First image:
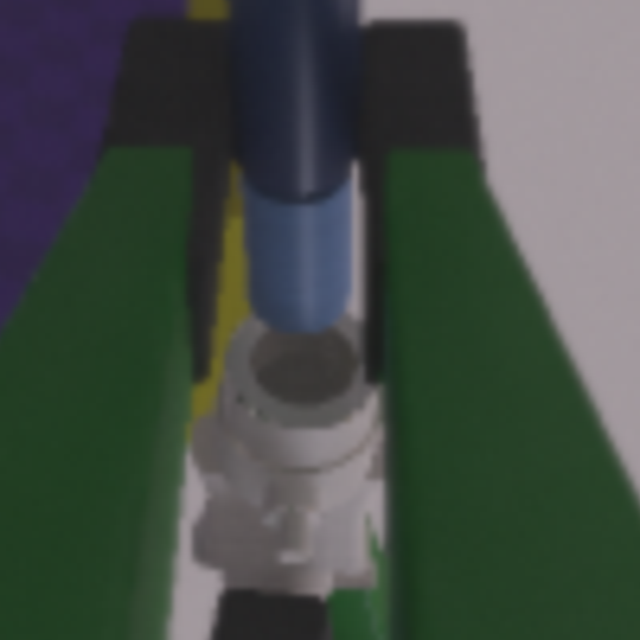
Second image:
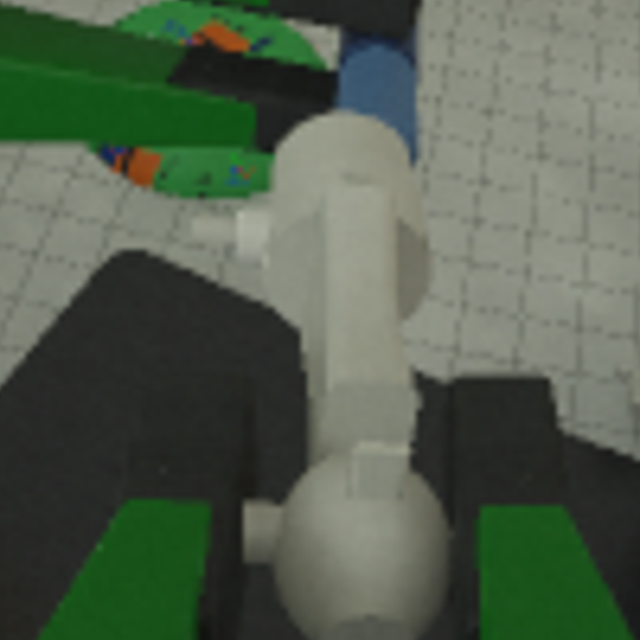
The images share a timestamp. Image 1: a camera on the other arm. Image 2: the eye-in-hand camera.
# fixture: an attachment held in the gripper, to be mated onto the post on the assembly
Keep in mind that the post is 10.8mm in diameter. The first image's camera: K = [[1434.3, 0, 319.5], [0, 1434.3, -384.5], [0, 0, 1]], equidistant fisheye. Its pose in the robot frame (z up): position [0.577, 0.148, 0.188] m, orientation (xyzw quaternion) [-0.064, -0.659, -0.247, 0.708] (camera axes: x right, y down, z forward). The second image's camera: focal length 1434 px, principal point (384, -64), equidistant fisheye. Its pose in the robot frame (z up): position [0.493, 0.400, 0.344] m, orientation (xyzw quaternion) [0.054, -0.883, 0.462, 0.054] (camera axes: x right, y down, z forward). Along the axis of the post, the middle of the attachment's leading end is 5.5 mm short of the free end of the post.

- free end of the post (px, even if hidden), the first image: (299, 302)
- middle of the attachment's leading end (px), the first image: (304, 361)
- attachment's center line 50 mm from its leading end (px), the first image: (281, 540)
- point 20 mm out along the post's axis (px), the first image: (300, 401)
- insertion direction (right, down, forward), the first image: [0.00, -0.90, -0.43]
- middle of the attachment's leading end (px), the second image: (342, 170)
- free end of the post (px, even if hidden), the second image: (375, 157)
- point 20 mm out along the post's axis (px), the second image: (373, 241)
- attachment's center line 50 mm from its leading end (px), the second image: (357, 462)
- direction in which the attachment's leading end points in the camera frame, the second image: [-0.05, -0.40, 0.91]
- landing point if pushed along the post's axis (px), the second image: (343, 149)
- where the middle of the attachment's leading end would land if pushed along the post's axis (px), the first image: (303, 333)

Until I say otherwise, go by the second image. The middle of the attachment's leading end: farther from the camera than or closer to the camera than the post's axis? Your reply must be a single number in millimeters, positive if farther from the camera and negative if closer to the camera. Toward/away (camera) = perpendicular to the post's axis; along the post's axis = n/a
-1

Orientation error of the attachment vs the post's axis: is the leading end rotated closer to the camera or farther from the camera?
closer

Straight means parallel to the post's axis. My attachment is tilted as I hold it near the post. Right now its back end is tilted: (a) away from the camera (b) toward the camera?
a

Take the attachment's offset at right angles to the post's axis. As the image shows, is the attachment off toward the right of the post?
No

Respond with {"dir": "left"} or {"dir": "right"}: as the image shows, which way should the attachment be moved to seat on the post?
{"dir": "right"}

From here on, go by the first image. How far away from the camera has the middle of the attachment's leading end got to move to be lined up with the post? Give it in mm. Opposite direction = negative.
4

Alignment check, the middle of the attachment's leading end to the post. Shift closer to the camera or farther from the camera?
farther

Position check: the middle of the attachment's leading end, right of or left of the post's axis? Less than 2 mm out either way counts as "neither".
neither
